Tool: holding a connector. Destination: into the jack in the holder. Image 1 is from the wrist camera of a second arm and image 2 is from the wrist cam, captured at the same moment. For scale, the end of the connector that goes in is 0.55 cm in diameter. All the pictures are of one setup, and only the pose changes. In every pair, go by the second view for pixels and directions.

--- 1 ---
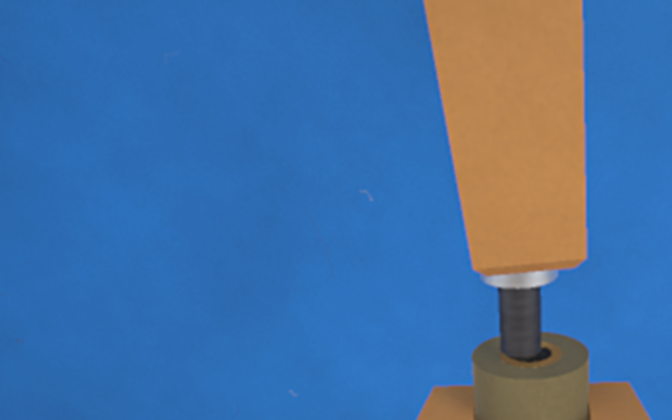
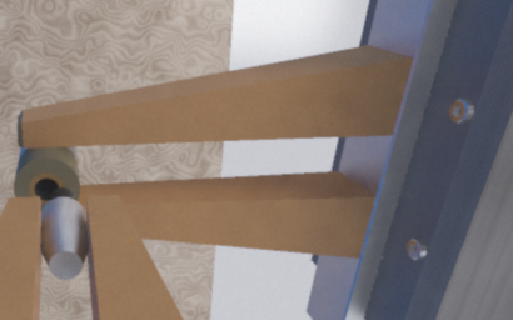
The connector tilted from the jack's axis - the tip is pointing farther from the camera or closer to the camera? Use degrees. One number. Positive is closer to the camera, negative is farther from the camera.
0
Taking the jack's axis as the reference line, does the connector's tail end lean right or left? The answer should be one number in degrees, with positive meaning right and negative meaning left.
+1
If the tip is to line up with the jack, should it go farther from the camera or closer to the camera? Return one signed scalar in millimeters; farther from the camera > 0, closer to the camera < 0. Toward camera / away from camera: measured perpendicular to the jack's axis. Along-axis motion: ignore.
-1.1
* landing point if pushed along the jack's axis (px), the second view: (61, 193)

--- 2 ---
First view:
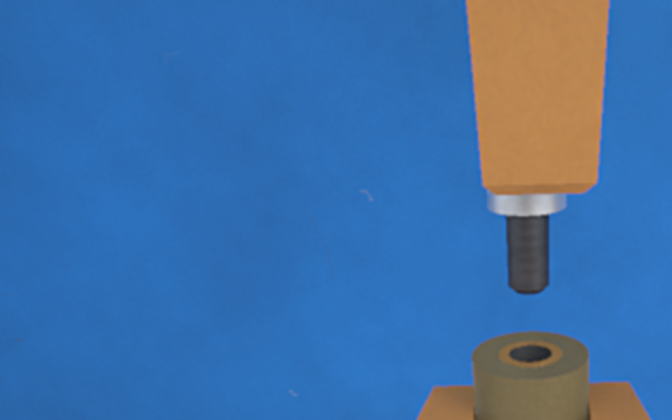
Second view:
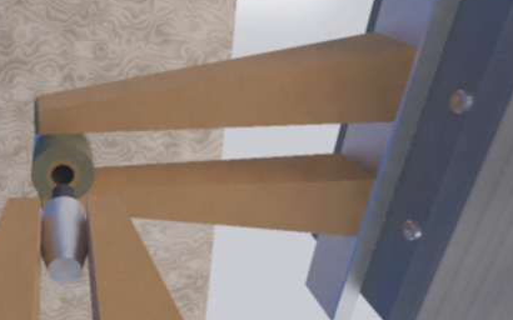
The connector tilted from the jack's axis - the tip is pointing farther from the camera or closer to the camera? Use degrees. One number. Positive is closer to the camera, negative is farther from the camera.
0
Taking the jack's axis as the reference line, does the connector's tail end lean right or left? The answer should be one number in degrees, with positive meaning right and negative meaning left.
0
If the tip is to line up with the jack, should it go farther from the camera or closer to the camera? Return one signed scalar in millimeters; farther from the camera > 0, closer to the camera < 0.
0.0
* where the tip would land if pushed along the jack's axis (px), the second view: (62, 175)

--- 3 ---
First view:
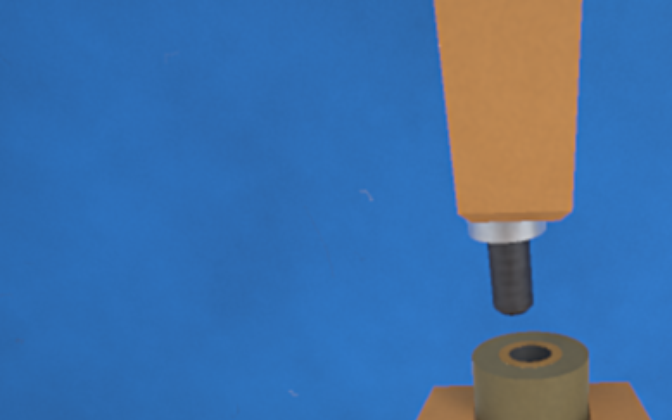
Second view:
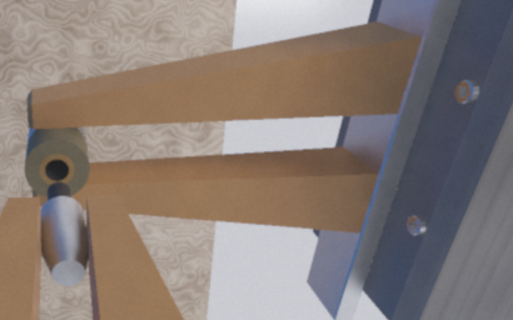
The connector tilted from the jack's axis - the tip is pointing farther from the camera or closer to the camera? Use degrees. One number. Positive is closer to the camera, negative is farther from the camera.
+2
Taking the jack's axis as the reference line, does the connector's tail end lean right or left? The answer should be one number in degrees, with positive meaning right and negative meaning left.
+3
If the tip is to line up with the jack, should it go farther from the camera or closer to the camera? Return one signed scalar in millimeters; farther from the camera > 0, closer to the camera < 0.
-2.1
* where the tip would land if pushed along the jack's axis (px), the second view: (58, 177)

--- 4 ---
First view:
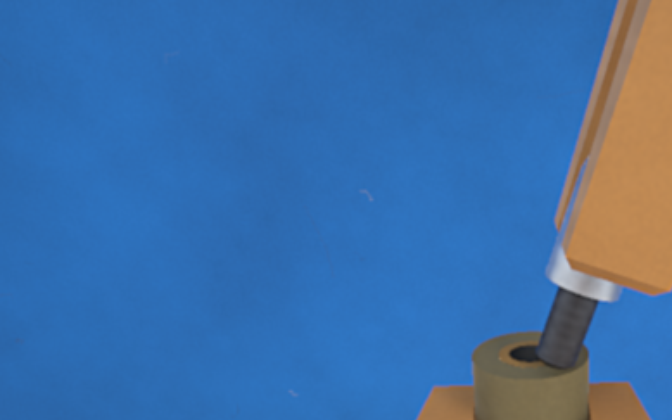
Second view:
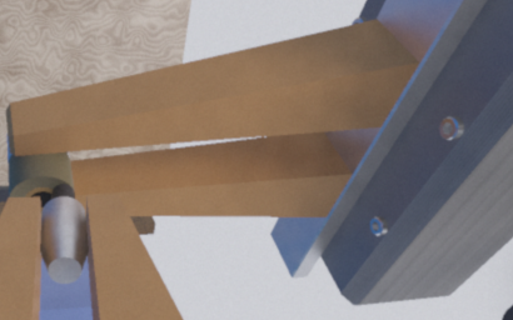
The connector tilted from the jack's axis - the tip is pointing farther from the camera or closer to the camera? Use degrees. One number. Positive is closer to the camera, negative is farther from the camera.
-20
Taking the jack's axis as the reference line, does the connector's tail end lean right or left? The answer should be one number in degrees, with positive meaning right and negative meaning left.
-3
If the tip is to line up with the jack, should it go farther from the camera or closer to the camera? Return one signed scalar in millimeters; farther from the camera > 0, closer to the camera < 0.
+2.7
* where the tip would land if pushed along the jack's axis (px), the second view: (62, 189)

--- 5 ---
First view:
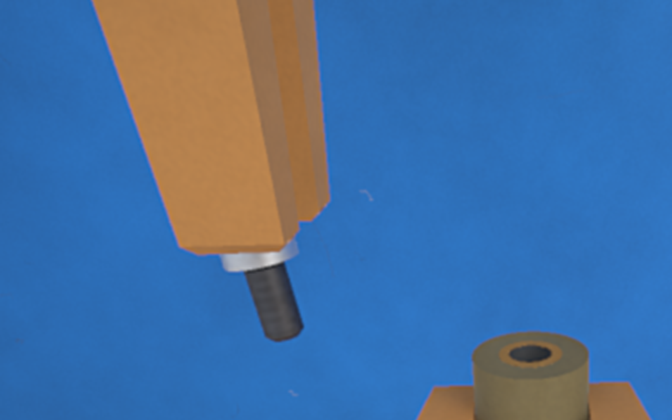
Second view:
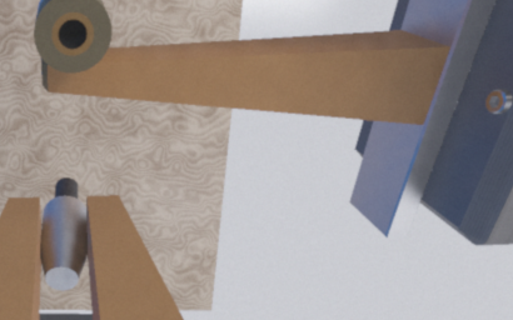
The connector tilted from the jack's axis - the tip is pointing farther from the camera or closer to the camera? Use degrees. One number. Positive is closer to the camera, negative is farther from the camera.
+8
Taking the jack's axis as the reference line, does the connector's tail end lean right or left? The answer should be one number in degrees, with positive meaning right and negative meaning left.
-3
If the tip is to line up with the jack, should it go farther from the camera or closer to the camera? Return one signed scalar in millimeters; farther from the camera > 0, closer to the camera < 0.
-34.0
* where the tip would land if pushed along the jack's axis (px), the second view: (66, 179)
